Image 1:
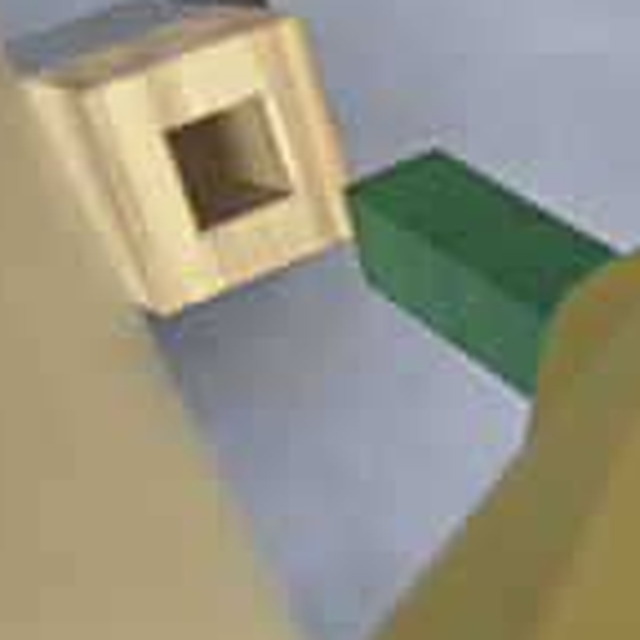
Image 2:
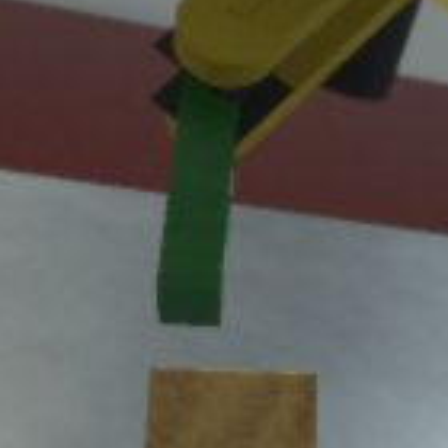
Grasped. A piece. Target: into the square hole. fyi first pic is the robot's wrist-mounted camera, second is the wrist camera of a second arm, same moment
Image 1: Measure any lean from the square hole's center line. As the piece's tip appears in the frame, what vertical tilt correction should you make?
Tip tilted down
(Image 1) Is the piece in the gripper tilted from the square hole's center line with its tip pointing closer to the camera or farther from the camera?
Closer
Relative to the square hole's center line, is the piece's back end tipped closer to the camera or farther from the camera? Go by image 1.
Farther
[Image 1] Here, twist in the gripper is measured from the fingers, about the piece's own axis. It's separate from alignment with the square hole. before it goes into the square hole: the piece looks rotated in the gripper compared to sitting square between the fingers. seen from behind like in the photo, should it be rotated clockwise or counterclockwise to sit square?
counterclockwise
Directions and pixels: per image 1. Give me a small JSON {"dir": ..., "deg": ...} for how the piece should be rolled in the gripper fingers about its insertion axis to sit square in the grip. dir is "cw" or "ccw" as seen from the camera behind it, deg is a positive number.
{"dir": "ccw", "deg": 6}
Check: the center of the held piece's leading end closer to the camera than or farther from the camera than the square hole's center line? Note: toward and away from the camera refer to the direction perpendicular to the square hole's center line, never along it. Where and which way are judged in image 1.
Farther
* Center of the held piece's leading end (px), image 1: [400, 215]
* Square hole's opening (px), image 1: [233, 164]
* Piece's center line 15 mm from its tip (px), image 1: [510, 285]
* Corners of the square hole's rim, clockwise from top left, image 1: [165, 132], [263, 94], [297, 194], [202, 234]
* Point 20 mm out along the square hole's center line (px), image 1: [349, 195]
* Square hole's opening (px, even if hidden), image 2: [232, 398]
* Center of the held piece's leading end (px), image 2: [188, 306]
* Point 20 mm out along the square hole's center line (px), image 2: [239, 240]
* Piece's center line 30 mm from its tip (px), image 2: [207, 130]
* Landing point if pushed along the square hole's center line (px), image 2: [182, 410]
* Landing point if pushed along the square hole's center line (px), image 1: [322, 194]
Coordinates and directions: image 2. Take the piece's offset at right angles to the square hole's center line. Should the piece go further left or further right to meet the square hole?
right
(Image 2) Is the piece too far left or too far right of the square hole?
left
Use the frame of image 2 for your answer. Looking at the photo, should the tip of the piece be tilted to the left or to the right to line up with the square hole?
To the right.
